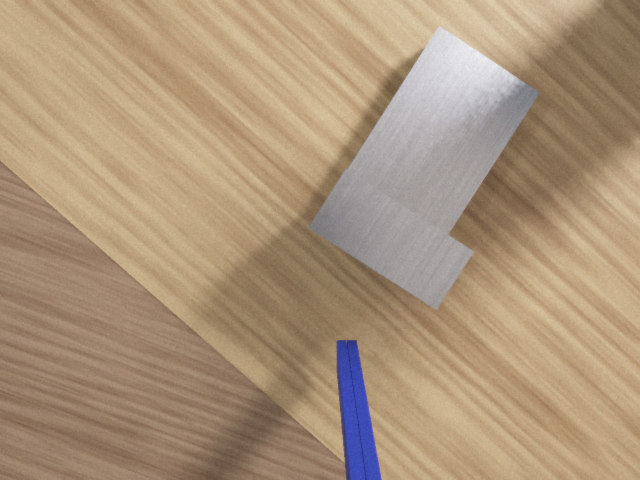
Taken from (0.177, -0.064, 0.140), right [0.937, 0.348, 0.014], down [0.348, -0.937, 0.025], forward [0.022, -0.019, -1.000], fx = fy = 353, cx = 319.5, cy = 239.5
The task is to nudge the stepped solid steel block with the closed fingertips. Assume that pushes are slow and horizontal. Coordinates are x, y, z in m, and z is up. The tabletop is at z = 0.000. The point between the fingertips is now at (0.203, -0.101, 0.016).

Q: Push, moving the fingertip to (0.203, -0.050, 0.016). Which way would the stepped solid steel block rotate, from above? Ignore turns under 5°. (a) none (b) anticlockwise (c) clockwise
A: a

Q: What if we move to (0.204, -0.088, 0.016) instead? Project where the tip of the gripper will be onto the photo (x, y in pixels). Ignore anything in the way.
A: (362, 320)

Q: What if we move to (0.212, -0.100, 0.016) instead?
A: (372, 359)
